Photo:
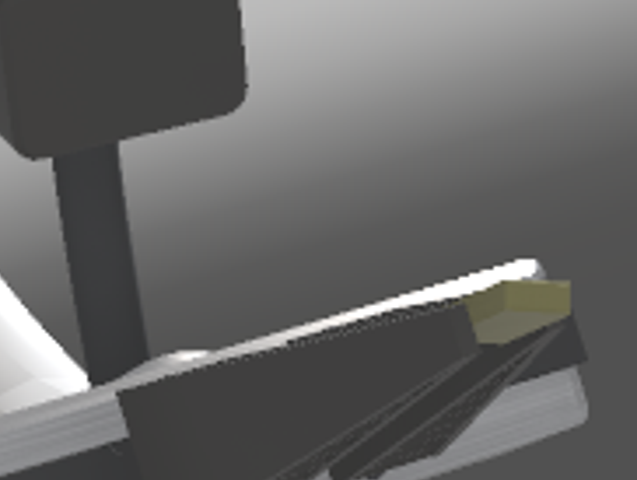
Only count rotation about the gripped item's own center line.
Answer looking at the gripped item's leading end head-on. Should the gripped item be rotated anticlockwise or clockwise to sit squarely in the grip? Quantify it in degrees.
19° anticlockwise
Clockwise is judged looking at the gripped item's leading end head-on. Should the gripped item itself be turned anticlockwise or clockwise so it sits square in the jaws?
Anticlockwise
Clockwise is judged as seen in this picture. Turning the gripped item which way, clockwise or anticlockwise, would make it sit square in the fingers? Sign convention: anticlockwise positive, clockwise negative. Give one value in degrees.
+19
